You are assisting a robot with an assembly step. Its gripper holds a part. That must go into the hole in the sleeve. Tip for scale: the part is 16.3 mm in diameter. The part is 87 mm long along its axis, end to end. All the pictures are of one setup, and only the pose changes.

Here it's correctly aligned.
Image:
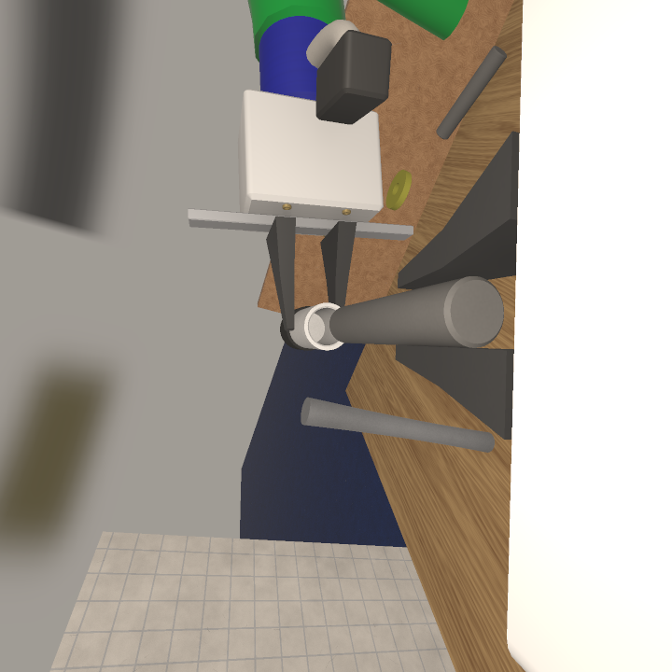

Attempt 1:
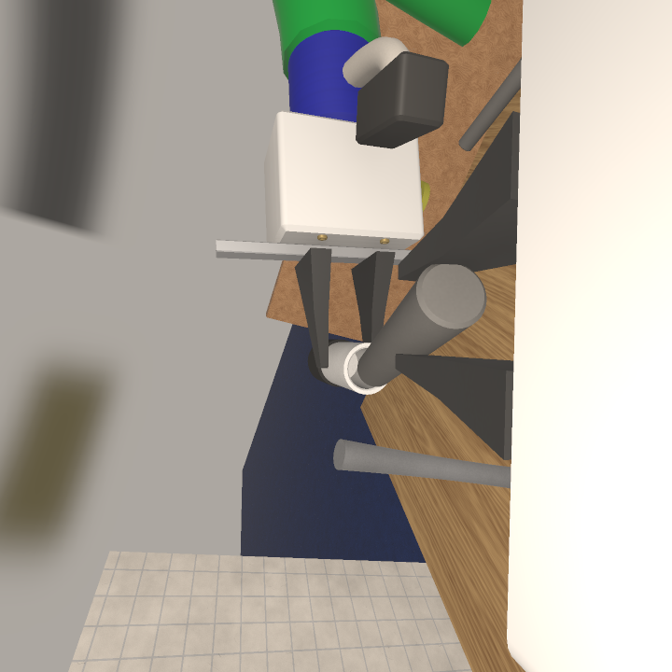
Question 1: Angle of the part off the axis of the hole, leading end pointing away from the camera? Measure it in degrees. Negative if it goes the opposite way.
15.1
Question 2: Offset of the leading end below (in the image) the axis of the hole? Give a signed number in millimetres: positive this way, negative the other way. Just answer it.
0
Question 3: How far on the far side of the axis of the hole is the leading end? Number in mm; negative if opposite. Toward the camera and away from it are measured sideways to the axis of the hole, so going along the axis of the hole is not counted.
-2
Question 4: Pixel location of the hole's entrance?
(368, 368)
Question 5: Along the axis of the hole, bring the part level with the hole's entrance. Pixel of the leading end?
(364, 367)

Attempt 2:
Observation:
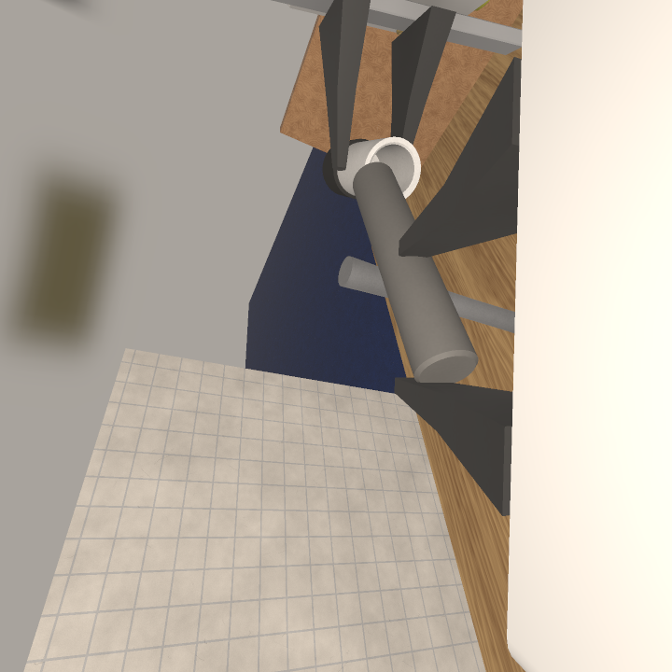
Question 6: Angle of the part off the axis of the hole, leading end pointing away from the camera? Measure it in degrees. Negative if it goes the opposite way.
3.2
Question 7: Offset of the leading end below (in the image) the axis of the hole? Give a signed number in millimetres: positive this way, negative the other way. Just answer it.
4
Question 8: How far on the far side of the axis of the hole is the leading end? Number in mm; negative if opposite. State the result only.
-10
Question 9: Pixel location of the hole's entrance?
(392, 171)
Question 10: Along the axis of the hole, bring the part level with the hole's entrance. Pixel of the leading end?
(368, 180)

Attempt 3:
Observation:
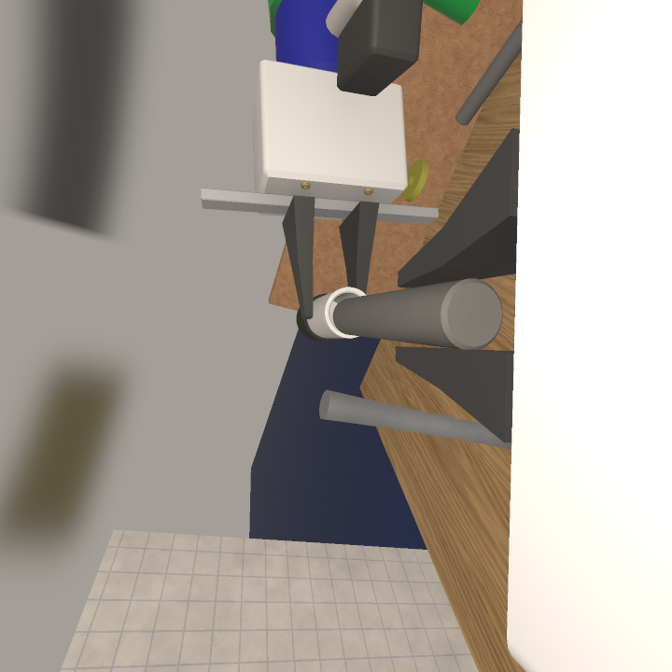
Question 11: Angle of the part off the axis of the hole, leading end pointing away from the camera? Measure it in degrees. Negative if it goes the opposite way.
0.7
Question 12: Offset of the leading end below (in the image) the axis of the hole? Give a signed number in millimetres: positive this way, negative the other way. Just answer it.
2
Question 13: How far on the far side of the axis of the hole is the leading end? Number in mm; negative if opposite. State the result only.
-5
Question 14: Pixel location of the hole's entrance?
(349, 312)
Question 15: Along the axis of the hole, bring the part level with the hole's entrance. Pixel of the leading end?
(341, 318)

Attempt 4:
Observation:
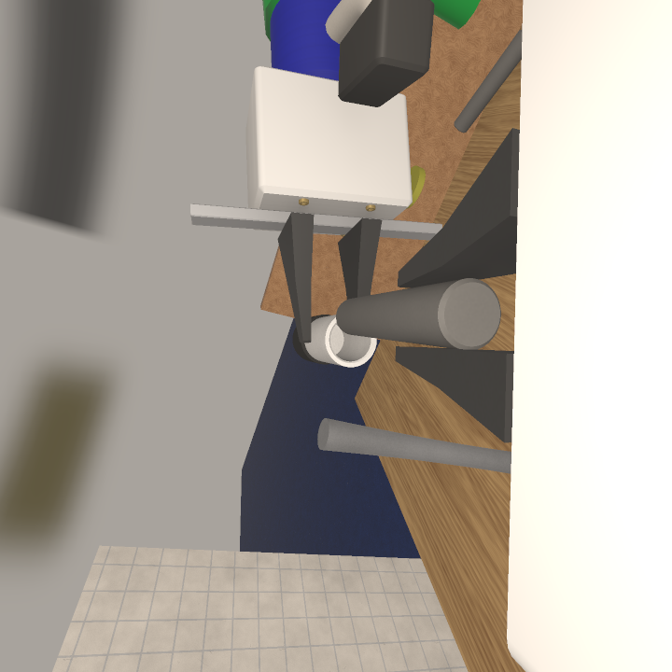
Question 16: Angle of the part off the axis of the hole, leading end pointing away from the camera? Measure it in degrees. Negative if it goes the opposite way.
3.1
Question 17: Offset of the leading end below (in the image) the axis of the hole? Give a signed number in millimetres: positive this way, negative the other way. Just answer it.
-10
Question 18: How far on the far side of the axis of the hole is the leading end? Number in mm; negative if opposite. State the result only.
1
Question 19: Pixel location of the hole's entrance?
(351, 339)
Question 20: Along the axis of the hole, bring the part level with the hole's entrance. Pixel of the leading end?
(352, 316)

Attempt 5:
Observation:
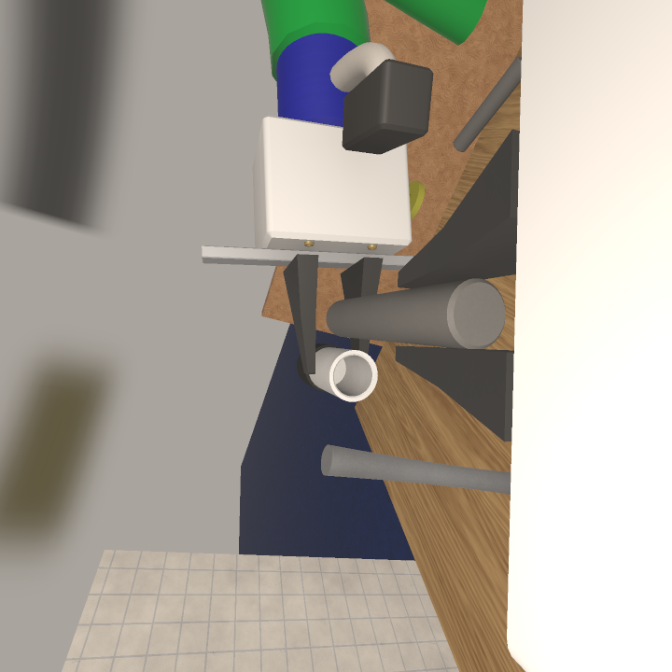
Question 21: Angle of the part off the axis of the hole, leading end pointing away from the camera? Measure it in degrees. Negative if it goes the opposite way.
-1.5
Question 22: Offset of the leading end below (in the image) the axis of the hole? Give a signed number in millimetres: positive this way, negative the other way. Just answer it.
-26
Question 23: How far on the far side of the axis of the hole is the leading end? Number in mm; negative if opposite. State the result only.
-12
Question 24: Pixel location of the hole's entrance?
(354, 375)
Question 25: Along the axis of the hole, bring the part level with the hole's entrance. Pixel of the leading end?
(336, 319)

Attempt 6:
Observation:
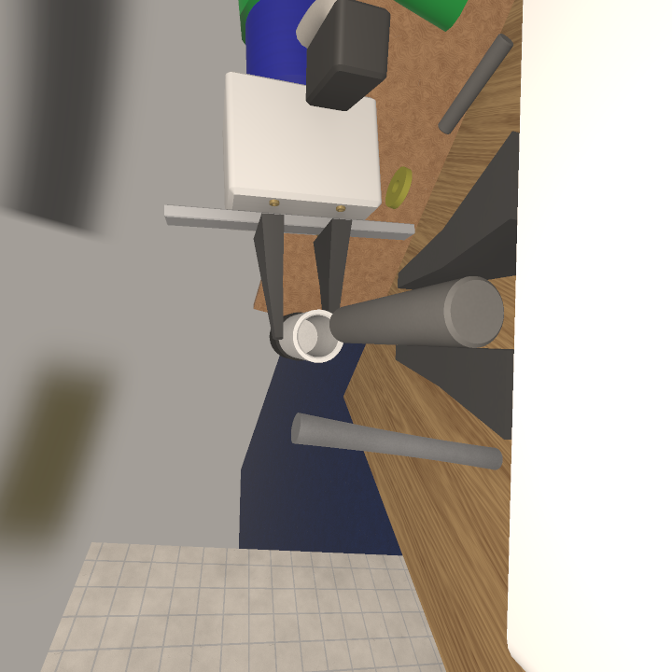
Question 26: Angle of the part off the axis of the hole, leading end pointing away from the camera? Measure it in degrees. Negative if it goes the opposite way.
0.0
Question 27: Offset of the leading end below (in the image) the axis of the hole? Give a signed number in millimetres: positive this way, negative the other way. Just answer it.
-4
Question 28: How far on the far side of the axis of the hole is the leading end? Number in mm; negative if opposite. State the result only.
10
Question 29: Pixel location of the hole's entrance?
(319, 336)
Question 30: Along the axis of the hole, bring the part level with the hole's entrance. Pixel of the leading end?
(338, 325)

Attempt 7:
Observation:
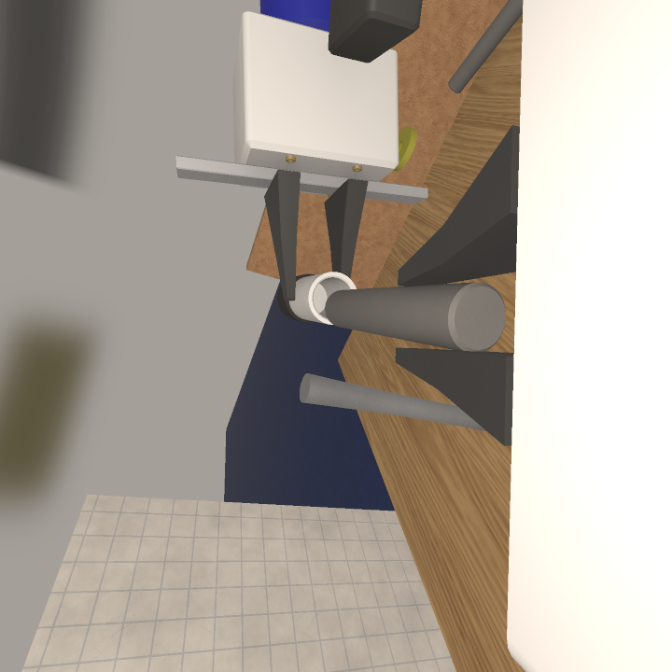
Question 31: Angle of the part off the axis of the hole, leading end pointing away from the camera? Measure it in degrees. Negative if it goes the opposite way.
0.0
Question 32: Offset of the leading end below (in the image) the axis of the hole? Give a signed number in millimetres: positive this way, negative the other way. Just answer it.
4
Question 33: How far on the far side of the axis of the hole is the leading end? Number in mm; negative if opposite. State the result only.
0
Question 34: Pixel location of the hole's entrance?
(333, 298)
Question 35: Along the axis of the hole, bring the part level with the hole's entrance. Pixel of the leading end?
(333, 308)
